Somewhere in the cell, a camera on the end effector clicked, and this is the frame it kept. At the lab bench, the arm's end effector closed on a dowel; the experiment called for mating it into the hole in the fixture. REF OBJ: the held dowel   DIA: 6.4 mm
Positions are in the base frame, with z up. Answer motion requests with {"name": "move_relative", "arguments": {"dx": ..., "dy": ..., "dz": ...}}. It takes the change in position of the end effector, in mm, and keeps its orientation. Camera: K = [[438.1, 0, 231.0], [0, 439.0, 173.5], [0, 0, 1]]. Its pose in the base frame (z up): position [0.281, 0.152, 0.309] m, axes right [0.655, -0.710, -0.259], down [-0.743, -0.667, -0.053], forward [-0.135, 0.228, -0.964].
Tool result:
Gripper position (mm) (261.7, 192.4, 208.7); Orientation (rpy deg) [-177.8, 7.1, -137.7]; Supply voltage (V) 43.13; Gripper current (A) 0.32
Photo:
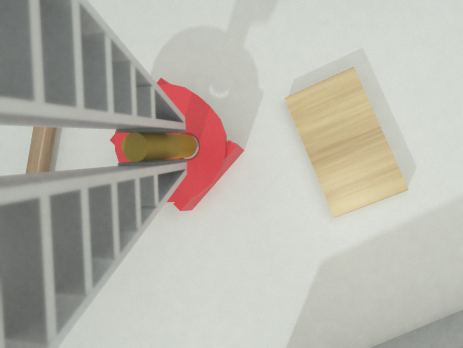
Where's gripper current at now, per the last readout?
0.32 A
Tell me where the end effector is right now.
(261.7, 192.4, 208.7)
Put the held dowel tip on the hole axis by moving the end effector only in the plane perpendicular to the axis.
{"name": "move_relative", "arguments": {"dx": -0.1, "dy": -0.1, "dz": 0.0}}
